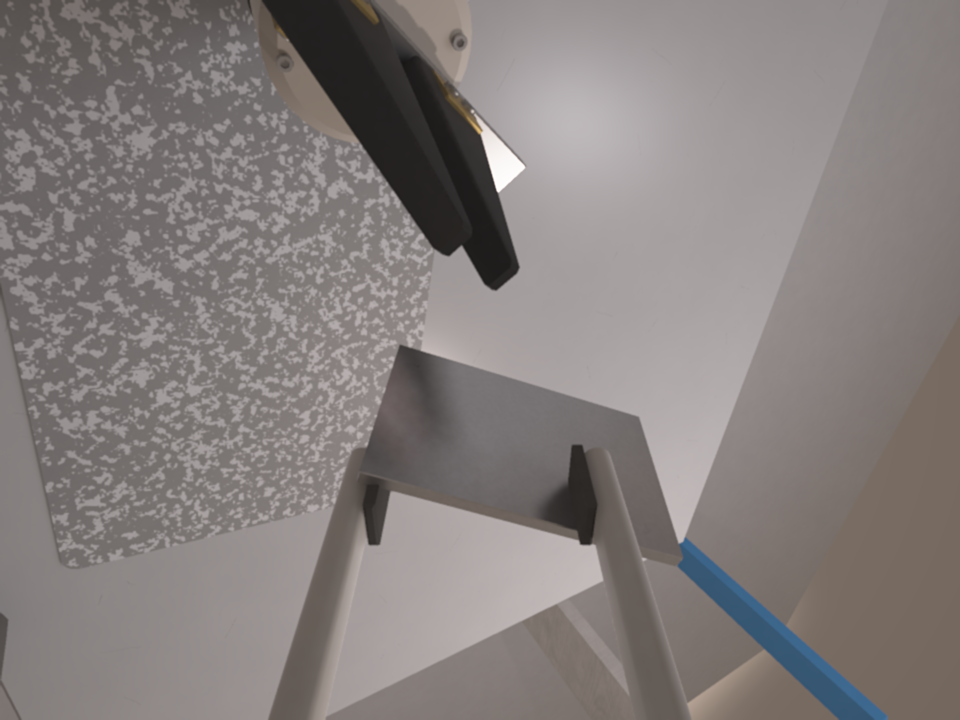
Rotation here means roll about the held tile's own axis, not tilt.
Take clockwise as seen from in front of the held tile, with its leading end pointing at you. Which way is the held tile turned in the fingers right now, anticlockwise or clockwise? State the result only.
Anticlockwise

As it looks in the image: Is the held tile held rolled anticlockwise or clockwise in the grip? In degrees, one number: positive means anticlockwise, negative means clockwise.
-18.4

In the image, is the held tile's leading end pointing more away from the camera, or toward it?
Away
